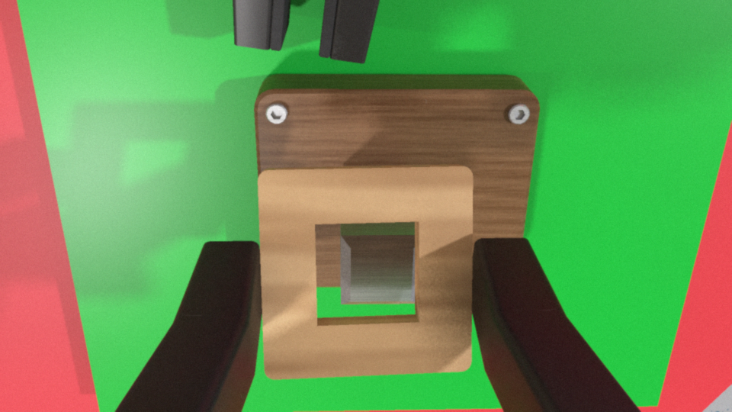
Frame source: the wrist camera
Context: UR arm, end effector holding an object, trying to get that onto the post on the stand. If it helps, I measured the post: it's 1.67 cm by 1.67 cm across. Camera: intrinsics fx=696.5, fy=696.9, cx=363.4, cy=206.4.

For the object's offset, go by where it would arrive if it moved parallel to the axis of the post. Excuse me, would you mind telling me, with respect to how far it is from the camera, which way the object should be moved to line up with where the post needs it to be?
Farther from the camera
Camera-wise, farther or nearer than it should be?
Nearer
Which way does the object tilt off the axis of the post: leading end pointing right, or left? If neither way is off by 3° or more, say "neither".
Left
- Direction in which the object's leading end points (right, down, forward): [-0.08, -0.13, 0.99]
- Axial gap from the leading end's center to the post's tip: 10 mm
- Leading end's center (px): (365, 267)
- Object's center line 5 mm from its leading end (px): (367, 273)
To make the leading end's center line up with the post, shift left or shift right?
Right
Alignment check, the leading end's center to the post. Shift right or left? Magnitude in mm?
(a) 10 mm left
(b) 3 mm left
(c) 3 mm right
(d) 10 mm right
c
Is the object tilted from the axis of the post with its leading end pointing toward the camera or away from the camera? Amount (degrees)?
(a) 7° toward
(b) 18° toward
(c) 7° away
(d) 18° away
d
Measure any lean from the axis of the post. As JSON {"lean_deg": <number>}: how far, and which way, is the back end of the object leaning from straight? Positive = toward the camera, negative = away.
{"lean_deg": 18}
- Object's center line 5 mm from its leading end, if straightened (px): (366, 282)
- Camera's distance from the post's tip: 14.3 cm
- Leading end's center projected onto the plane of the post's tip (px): (363, 241)
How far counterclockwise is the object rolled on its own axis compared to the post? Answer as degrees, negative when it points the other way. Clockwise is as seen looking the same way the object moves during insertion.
0
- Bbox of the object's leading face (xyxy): [259, 163, 466, 369]
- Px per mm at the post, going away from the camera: 4.2
